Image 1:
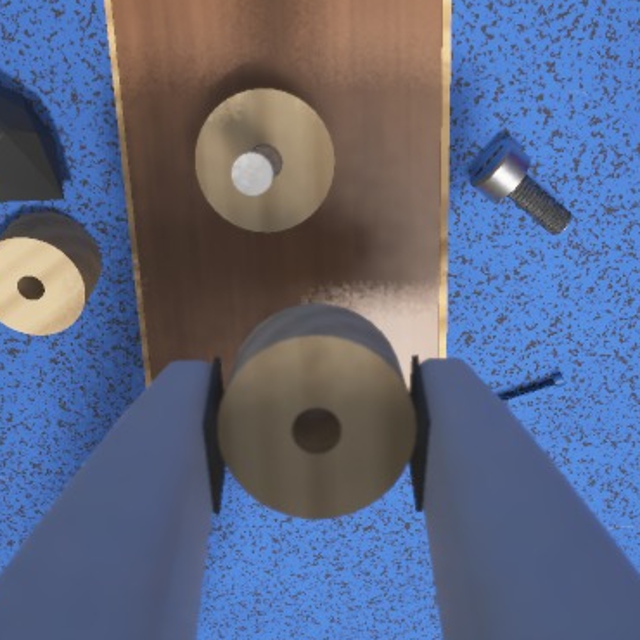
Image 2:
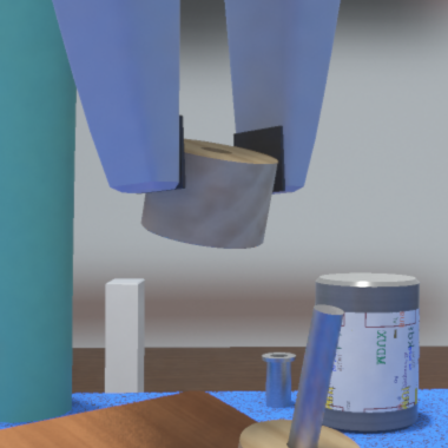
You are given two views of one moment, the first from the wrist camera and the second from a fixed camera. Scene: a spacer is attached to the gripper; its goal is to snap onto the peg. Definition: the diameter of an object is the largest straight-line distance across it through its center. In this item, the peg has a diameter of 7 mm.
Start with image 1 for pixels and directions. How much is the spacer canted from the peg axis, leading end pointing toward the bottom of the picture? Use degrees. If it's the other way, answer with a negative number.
0
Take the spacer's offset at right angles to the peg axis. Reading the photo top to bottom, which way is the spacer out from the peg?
Toward the bottom
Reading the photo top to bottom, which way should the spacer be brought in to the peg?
Toward the top
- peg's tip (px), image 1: [252, 174]
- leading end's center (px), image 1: [316, 386]
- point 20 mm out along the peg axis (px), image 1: [241, 184]
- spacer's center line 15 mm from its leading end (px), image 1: [316, 418]
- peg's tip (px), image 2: [328, 309]
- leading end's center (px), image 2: [203, 232]
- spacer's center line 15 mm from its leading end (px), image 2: [213, 171]
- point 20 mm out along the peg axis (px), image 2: [345, 224]
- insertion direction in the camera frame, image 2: [-0.19, 0.97, 0.17]
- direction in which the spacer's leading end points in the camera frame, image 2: [-0.19, 0.97, 0.17]
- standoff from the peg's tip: 8.8 mm
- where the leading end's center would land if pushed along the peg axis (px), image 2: [197, 267]
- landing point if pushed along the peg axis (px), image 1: [316, 370]
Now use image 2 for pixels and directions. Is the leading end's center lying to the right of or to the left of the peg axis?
left
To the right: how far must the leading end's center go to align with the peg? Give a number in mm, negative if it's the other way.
31.9
